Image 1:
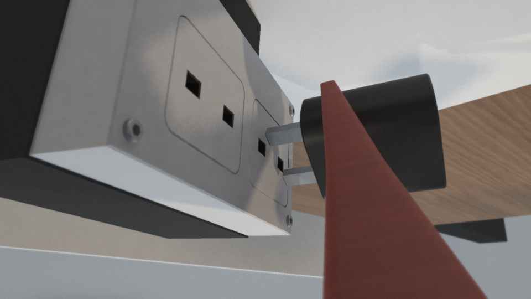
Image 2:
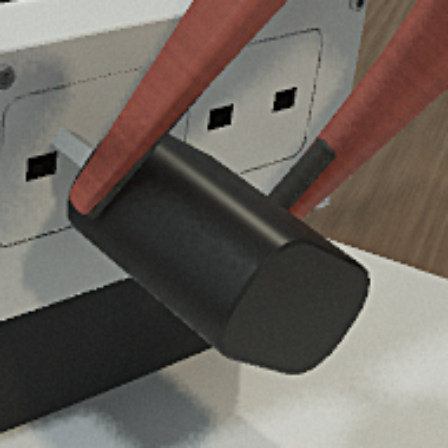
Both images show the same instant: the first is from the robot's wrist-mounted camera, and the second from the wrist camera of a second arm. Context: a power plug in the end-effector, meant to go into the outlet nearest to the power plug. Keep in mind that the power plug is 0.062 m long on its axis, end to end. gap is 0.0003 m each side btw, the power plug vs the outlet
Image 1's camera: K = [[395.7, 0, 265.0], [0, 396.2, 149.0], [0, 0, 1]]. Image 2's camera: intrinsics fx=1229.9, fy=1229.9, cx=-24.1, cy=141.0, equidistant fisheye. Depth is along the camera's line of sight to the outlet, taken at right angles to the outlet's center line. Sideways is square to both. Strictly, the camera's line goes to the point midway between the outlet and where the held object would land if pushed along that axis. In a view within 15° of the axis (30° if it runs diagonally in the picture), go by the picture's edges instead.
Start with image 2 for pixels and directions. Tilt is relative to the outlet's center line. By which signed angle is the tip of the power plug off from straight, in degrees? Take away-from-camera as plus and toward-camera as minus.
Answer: -3°
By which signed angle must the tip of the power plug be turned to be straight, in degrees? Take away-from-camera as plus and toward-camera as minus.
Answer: +3°
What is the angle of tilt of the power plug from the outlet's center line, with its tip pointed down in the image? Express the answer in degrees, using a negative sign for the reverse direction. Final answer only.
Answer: -3
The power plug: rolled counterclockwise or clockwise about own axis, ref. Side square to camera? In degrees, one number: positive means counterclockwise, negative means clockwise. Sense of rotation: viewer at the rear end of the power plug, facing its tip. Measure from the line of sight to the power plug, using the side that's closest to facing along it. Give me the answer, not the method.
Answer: +8
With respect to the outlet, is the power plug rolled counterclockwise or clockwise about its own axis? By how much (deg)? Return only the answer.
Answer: clockwise, 32 deg
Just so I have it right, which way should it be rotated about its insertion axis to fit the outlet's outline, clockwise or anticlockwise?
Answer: Anticlockwise
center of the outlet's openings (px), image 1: (271, 156)
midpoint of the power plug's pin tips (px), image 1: (276, 158)
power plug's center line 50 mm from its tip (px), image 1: (403, 137)
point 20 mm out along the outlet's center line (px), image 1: (318, 152)
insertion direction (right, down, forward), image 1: [-0.93, 0.09, 0.36]
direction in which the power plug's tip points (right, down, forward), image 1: [-0.93, 0.16, 0.34]
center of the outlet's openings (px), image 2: (83, 154)
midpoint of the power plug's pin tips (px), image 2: (95, 152)
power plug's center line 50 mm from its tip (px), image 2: (257, 278)
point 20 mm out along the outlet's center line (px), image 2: (143, 195)
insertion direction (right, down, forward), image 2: [-0.55, -0.40, 0.74]
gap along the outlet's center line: 2.6 mm
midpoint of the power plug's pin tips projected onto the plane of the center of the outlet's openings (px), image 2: (88, 147)
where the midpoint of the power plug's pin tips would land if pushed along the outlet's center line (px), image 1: (270, 159)
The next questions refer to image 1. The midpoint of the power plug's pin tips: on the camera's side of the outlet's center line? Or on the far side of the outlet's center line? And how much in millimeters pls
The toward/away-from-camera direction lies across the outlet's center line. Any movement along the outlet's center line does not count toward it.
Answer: camera's side, 1.6 mm
